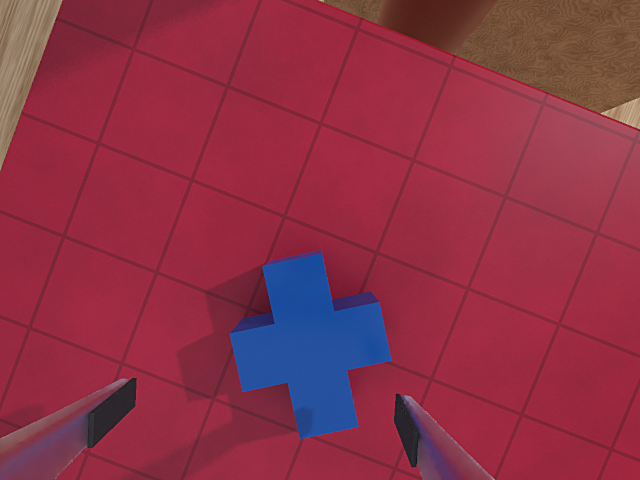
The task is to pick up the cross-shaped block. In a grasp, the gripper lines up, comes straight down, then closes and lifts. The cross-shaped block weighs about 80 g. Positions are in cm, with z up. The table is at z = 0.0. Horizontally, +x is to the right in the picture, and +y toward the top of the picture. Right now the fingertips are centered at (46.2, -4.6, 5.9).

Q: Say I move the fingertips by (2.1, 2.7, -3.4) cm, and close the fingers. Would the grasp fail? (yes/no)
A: no

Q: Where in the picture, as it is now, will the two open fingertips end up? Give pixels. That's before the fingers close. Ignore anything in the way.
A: (218, 298) and (429, 311)
